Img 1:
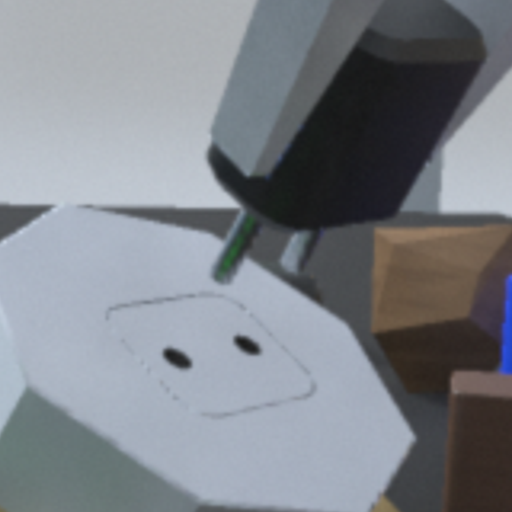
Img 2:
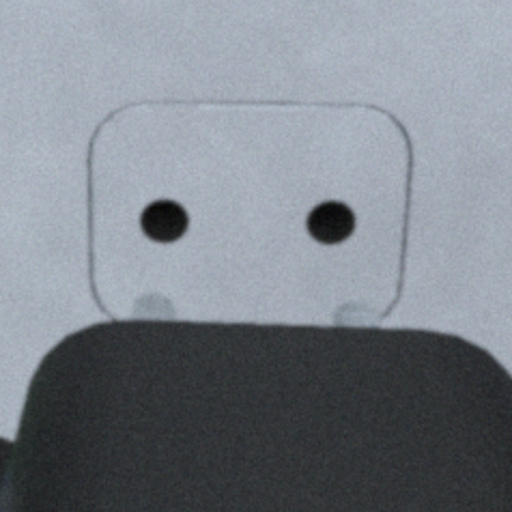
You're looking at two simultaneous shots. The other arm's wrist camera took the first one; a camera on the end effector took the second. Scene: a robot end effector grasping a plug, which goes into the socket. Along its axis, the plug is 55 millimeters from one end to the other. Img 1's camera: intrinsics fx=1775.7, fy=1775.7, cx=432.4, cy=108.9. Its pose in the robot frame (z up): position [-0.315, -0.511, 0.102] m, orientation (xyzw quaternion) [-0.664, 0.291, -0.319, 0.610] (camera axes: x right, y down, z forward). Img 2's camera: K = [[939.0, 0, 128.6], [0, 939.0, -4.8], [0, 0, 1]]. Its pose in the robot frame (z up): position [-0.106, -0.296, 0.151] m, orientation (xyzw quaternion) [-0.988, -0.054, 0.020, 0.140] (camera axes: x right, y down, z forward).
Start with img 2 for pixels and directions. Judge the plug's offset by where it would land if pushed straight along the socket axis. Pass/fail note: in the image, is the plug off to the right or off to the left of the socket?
Off to the left
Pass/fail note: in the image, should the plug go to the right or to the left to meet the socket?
To the right
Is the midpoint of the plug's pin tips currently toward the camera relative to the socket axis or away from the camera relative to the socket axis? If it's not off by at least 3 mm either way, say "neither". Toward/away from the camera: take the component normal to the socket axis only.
neither
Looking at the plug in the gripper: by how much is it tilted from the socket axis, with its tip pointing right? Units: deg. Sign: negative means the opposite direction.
2
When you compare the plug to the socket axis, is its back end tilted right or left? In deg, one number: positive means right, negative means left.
-2
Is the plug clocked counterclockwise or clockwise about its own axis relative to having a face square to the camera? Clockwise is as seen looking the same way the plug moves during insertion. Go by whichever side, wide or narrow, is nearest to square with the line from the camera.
Clockwise
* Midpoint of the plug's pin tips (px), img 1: (255, 273)
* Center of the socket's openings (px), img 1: (213, 351)
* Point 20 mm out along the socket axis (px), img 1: (266, 263)
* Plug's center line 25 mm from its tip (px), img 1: (319, 155)
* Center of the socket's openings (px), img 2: (247, 222)
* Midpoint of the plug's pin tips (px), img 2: (253, 313)
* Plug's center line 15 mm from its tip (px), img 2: (264, 420)
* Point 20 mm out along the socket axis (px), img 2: (268, 327)
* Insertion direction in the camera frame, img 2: [0.03, -0.26, 0.97]
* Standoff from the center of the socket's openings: 18 mm
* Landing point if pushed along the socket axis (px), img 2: (237, 221)
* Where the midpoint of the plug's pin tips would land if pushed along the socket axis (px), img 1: (208, 352)
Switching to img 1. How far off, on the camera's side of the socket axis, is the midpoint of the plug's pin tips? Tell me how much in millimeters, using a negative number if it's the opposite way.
1
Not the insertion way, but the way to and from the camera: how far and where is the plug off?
1 mm too close to the camera
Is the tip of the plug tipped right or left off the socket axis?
Right
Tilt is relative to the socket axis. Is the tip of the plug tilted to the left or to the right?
The tip is tilted to the right.
